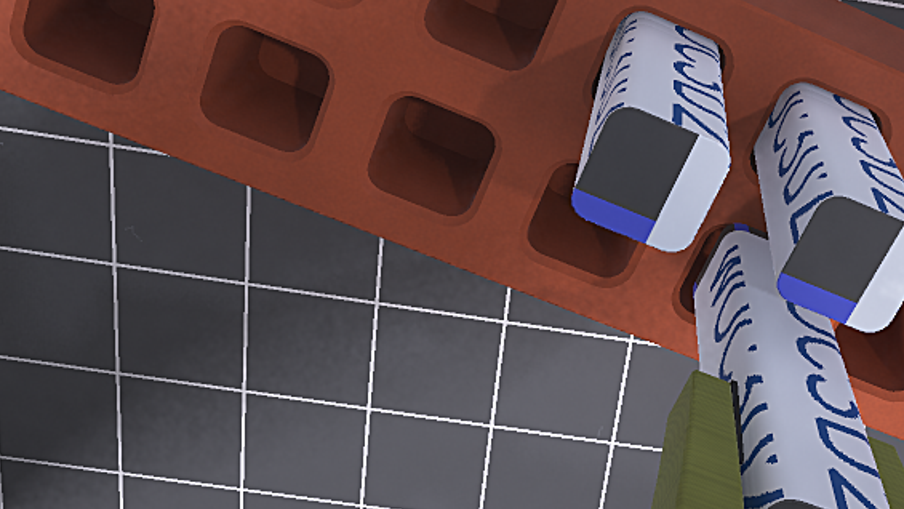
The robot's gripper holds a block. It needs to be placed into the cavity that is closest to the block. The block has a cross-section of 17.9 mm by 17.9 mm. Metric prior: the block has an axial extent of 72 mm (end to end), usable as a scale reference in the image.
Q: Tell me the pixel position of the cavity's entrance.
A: (741, 286)

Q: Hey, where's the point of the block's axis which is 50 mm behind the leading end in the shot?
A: (786, 453)

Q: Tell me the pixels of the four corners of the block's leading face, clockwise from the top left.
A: (728, 217), (816, 252), (773, 329), (687, 297)

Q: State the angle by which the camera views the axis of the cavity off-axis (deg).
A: 30°

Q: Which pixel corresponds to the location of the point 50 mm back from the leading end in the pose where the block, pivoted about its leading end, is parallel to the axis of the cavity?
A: (774, 455)

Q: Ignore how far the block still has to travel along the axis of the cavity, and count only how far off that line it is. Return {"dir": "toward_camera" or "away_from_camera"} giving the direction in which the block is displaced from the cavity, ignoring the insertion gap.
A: {"dir": "toward_camera"}

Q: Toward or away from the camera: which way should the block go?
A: Away from the camera

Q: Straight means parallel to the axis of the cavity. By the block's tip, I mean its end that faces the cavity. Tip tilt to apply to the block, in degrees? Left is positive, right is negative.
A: -2°

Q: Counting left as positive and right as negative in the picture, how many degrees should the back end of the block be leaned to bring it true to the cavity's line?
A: 2°

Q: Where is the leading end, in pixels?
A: (751, 274)

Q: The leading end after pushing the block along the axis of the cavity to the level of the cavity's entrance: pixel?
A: (750, 266)

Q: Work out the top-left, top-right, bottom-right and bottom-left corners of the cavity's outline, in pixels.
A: (716, 223), (812, 263), (765, 346), (671, 309)

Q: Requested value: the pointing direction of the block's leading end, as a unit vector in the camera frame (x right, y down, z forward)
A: [-0.04, -0.35, 0.94]

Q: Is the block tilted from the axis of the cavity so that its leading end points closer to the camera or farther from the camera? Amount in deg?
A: 0°
